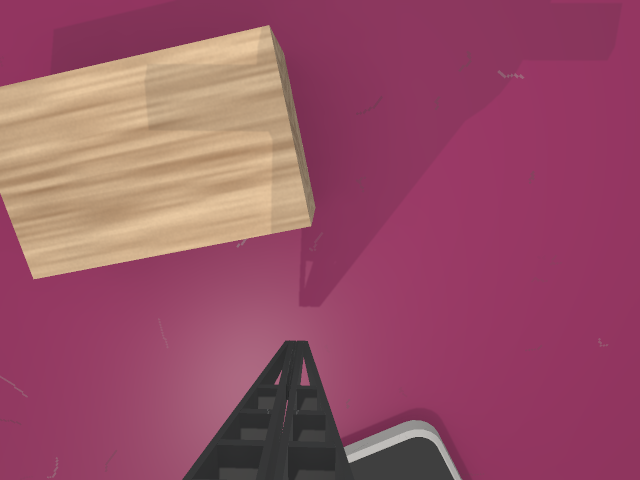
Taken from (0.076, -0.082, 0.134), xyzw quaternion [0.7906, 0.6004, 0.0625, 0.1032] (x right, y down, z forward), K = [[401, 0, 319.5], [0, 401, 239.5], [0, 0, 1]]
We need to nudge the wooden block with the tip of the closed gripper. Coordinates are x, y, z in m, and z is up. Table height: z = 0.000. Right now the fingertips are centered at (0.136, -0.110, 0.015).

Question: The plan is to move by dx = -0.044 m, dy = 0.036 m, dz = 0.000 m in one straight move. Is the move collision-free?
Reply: Yes.

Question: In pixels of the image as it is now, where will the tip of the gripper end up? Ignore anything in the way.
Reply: (369, 188)

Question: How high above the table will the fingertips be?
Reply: 0.015 m

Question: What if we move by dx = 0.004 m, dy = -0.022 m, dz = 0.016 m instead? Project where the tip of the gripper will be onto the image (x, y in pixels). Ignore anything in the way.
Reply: (224, 401)

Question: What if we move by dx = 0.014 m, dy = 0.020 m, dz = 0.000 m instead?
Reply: (367, 370)
